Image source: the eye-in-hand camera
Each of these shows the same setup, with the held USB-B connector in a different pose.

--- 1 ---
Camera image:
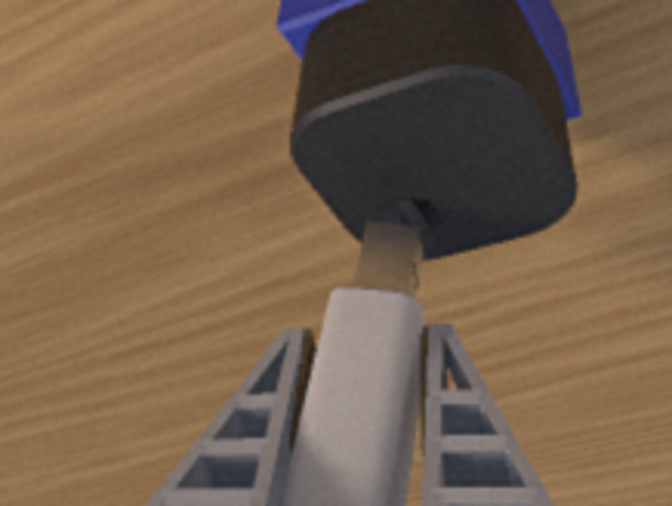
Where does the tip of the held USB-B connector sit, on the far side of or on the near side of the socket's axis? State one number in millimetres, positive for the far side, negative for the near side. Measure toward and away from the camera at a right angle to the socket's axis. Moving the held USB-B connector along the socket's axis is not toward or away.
-3.0
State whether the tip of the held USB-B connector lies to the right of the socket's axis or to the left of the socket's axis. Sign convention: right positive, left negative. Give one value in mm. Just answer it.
-2.3
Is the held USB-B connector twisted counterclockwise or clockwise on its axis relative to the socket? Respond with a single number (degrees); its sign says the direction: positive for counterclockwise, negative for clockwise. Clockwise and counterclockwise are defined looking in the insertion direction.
-19
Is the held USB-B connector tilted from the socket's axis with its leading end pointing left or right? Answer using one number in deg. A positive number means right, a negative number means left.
8

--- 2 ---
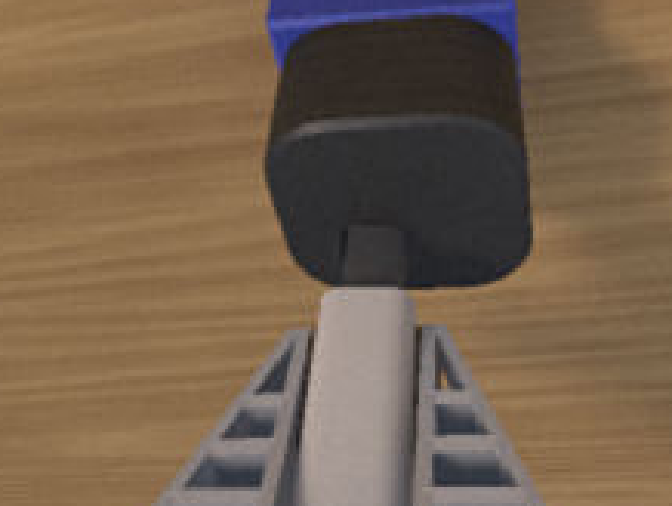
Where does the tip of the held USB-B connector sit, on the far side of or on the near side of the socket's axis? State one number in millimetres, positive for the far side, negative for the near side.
-2.5
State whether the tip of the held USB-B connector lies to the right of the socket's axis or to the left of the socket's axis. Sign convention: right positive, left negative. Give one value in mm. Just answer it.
2.7
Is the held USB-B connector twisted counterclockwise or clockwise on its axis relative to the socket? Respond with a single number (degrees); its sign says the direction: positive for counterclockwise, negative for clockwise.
0
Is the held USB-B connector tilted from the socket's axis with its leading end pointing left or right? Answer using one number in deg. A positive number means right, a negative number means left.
2

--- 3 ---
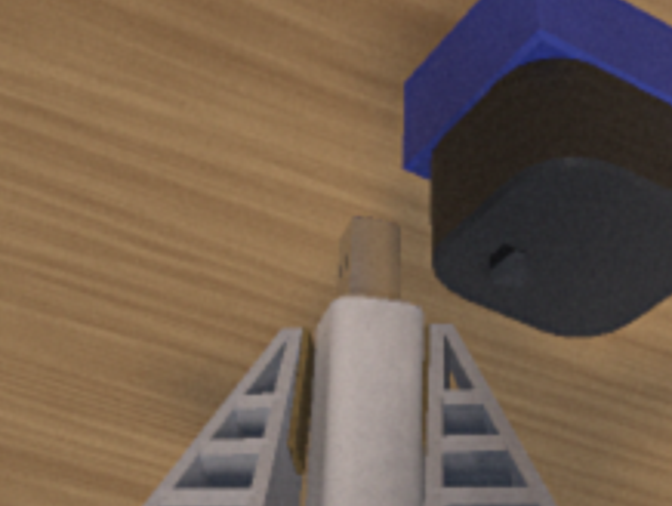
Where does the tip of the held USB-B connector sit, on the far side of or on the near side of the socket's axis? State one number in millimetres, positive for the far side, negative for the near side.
-12.4
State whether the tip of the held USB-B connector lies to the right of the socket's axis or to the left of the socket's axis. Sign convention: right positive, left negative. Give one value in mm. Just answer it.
-20.0
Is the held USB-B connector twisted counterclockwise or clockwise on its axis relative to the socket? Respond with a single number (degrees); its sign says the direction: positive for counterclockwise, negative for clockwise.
16
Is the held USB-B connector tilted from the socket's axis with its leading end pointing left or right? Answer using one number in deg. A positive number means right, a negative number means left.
0

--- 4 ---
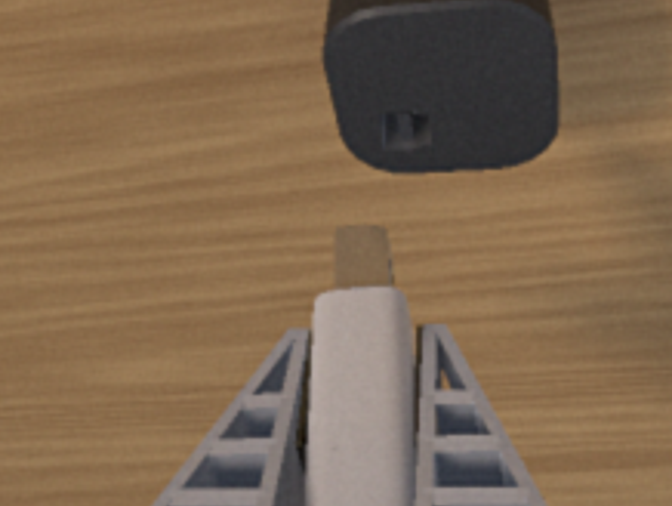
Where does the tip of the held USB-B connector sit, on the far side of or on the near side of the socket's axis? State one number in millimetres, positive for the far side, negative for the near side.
-0.5
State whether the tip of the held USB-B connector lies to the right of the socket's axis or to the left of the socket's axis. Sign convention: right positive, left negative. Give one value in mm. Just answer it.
-5.6
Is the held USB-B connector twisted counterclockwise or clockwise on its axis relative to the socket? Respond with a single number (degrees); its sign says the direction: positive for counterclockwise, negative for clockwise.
0
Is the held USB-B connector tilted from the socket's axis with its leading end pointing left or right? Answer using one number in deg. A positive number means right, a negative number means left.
-3

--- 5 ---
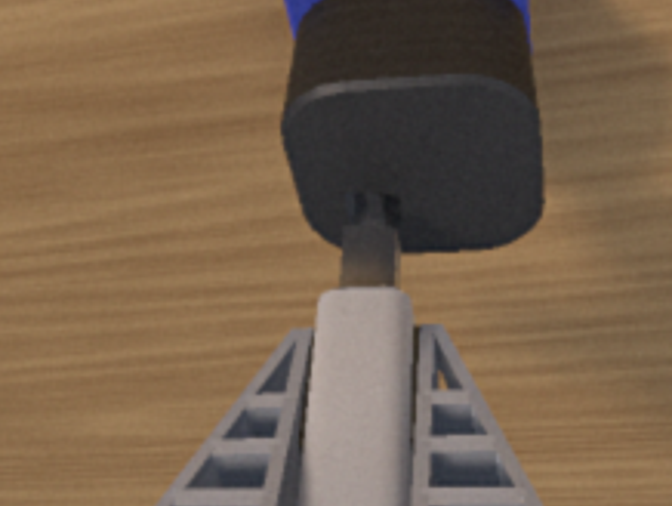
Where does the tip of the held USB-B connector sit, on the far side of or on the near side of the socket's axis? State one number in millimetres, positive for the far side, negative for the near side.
0.0
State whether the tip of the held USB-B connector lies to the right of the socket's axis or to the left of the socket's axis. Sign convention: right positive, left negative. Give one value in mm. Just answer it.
0.0
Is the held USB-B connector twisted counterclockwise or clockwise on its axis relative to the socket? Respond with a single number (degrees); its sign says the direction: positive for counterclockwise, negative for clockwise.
0
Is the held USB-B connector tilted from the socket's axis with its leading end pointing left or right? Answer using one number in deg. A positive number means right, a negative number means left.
0

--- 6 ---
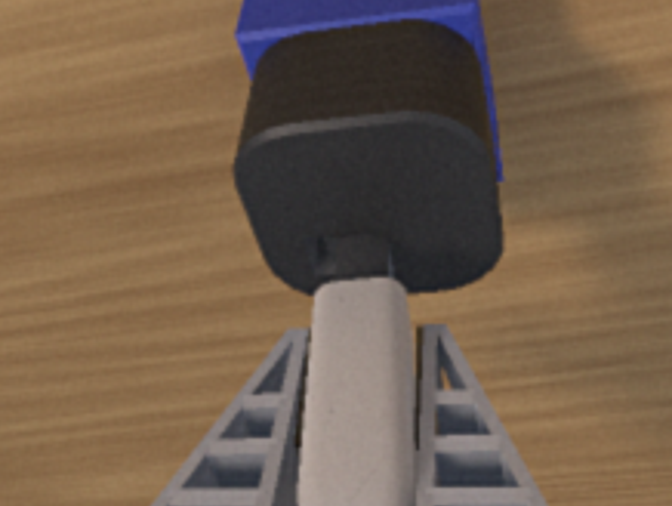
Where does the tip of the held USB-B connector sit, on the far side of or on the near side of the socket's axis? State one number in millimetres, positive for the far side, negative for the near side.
-1.4
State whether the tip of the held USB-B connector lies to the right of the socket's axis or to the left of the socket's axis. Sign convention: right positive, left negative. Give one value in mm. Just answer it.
4.7
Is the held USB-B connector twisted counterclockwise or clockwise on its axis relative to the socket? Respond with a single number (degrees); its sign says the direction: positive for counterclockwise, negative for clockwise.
-3
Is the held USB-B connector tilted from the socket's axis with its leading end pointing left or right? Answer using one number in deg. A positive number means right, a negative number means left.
-1

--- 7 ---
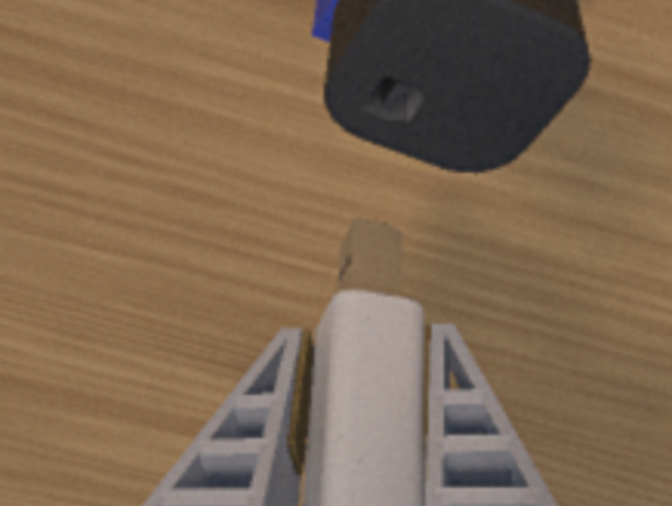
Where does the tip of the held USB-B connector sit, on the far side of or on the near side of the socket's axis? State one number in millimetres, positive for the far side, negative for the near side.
4.1
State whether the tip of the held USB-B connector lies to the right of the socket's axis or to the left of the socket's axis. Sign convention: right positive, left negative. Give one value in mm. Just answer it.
-2.6
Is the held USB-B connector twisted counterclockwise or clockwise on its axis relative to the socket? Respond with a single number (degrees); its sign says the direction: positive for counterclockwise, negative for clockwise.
10
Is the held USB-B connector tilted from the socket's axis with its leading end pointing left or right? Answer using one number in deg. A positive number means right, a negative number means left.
-1

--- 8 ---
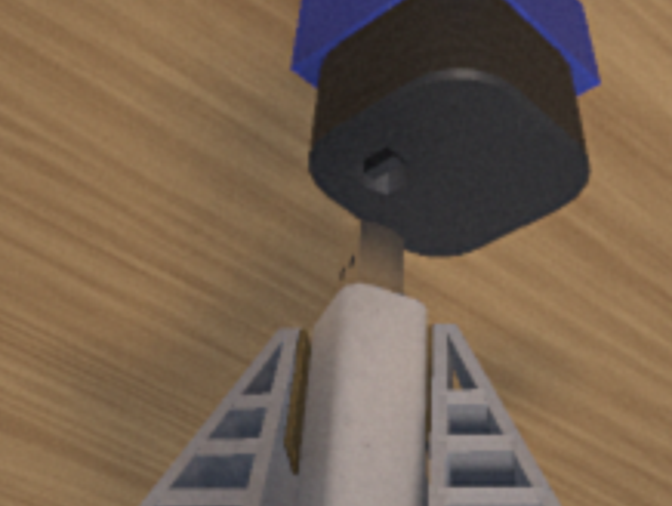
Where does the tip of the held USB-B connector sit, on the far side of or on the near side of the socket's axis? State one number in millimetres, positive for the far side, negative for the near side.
1.3
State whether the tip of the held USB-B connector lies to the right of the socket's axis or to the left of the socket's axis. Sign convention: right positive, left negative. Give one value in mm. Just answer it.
-1.1
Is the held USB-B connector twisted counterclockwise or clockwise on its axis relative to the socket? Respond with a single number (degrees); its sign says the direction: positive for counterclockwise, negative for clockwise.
24
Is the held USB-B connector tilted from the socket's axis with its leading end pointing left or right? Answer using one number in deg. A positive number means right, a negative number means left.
0
